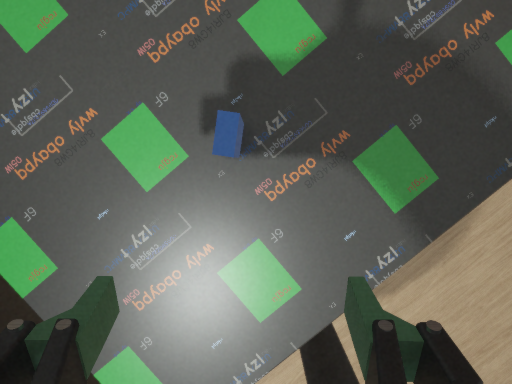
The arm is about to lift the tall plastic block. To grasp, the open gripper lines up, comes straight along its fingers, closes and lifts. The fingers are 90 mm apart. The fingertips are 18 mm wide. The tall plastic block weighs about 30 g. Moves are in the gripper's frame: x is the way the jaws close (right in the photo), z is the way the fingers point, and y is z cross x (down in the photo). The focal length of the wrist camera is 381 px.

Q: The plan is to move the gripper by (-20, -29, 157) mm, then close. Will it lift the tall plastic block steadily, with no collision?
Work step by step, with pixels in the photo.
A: Open fingertips: (154, 119) and (277, 120)
Their height above the table: 50 mm
Way in: clear.
The fingers overlap it by 36 mm from their tips.
Width at the pads: 20 mm
Once gripped, the pads press on it head-on.
Weight: about 30 g
Center of mass: (230, 137)
The pads can hold that.
Answer: Yes

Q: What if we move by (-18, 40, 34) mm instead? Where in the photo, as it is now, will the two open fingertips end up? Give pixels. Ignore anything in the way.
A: (115, 312) and (289, 313)

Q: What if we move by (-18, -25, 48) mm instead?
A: (103, 185) and (291, 185)
